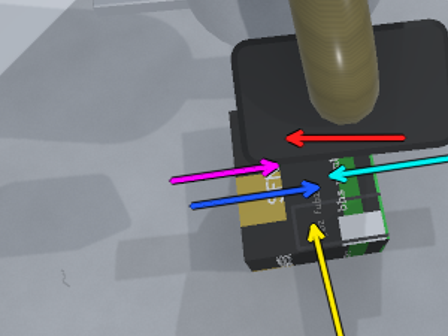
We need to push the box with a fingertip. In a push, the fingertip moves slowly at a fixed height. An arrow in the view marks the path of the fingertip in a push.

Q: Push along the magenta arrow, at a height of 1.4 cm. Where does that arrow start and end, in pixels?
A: From (172, 180) to (275, 165)

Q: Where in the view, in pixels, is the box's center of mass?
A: (306, 182)

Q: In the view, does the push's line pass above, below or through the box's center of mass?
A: Above it

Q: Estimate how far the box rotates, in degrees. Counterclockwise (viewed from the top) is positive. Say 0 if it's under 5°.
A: -7
